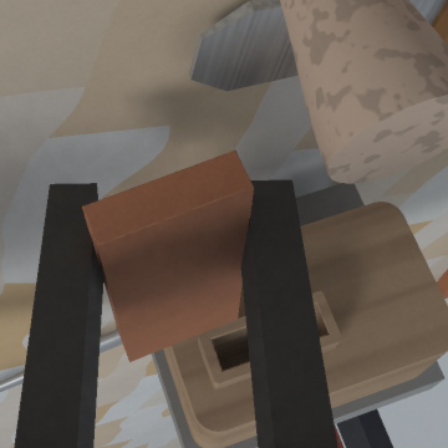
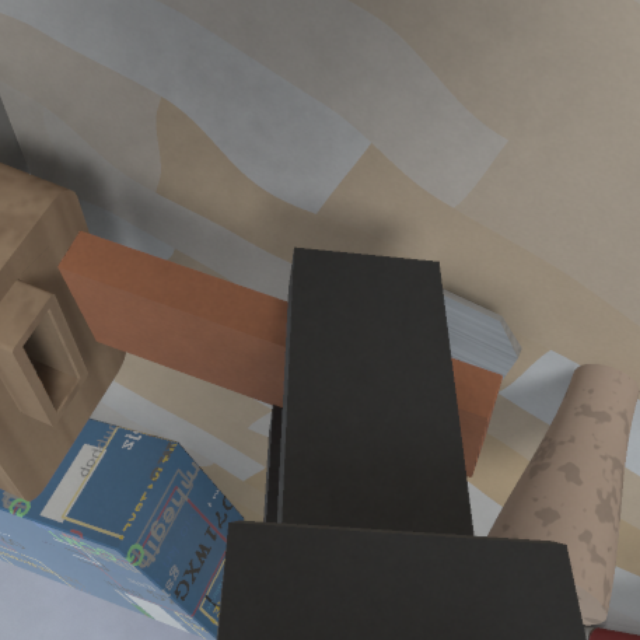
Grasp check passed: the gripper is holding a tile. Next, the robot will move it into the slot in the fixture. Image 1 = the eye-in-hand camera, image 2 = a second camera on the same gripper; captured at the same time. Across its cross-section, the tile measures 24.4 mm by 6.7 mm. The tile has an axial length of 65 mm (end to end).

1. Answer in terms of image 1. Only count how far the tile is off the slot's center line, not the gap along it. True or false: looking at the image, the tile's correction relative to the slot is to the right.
True
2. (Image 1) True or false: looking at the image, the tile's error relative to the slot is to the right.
False
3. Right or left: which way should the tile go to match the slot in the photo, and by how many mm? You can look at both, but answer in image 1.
Right, 20 mm
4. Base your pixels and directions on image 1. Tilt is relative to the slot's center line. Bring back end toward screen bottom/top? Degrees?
Toward screen bottom, 1.7°
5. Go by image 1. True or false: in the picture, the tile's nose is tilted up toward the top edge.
False
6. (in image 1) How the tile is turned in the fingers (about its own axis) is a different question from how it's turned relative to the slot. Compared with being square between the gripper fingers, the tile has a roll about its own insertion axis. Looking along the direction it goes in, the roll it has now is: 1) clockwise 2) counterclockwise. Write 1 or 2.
2
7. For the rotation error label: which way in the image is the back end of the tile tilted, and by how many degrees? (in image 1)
Left, 1.9°
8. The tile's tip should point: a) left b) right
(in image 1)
a
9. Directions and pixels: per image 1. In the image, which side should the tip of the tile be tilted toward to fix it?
Left
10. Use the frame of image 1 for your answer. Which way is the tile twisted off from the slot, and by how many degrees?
Counterclockwise, 3.0°
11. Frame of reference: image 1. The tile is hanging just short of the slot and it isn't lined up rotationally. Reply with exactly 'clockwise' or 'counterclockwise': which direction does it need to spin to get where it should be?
clockwise
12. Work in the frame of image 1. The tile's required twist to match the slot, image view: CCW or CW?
CW
